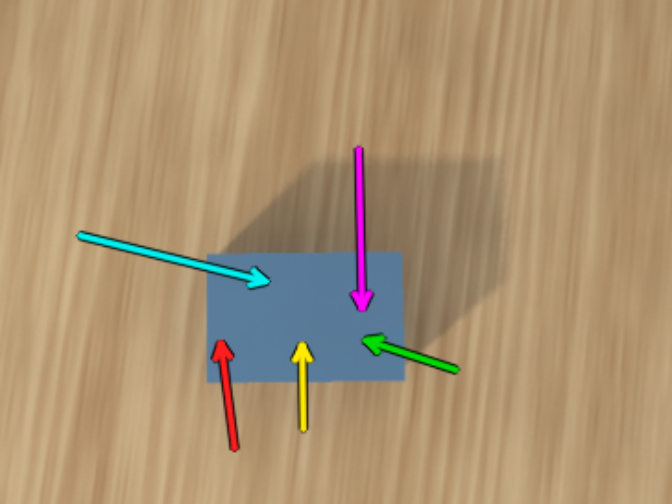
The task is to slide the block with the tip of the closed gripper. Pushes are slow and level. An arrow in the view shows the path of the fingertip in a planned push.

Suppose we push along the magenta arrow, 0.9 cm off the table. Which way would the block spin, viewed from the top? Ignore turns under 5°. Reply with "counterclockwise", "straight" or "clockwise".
clockwise

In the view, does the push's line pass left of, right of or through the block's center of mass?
Right of it

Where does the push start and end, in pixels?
From (358, 149) to (362, 308)
